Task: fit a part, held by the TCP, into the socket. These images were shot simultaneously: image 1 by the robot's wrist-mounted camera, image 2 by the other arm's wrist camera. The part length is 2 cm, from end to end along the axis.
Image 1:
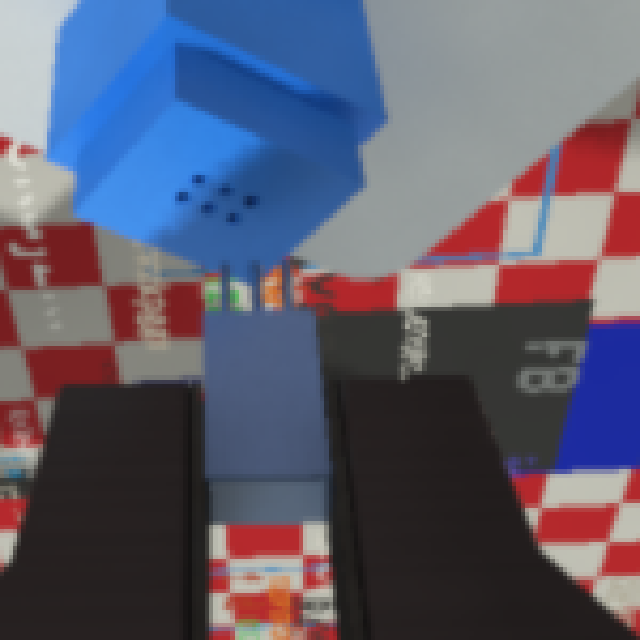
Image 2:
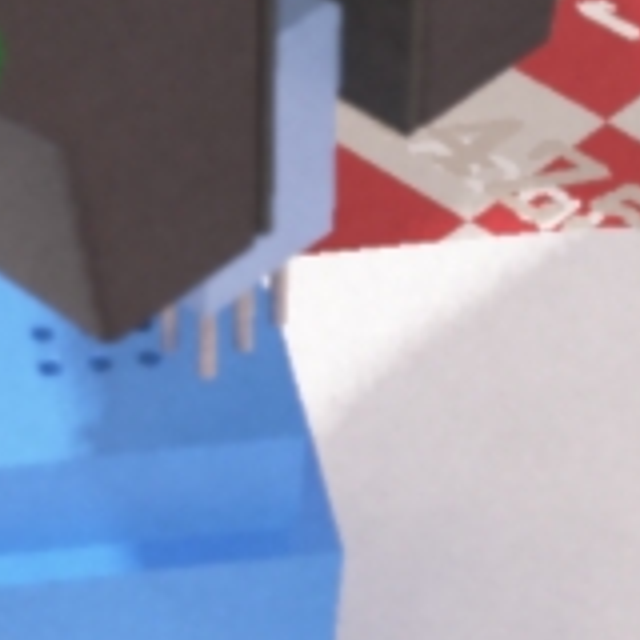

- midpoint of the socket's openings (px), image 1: [217, 200]
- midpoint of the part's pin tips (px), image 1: [255, 275]
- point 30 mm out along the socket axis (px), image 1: [237, 574]
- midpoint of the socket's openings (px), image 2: [96, 344]
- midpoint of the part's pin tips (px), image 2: [223, 333]
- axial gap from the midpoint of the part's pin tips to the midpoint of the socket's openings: 3 mm
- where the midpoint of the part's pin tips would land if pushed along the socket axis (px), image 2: [221, 376]
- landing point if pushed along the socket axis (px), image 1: [253, 245]
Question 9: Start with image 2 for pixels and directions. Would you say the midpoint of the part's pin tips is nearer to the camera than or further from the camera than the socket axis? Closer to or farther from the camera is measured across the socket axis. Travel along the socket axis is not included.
nearer
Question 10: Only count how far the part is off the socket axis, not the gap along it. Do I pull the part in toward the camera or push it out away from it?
Push it out away from the camera, 2 mm.
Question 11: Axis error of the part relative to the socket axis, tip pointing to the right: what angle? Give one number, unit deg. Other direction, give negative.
2
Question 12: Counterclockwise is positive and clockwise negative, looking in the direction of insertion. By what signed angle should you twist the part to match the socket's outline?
-36°
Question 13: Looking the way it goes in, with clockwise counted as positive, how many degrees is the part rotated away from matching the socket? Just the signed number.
-36
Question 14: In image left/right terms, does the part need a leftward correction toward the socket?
Yes
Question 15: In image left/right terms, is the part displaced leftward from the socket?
No
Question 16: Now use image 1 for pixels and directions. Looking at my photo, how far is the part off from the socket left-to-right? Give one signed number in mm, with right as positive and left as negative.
+3 mm
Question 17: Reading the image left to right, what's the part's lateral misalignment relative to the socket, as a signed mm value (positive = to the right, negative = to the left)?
+3 mm
